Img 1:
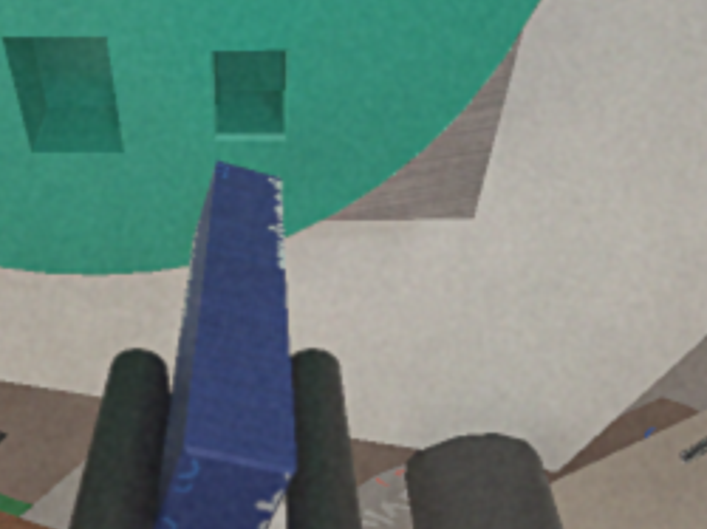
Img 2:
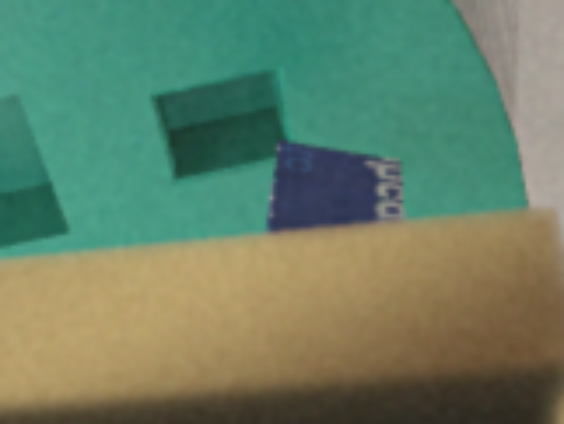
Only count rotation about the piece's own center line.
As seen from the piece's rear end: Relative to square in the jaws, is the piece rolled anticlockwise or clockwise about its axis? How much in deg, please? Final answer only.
clockwise, 17°
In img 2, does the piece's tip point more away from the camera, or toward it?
away
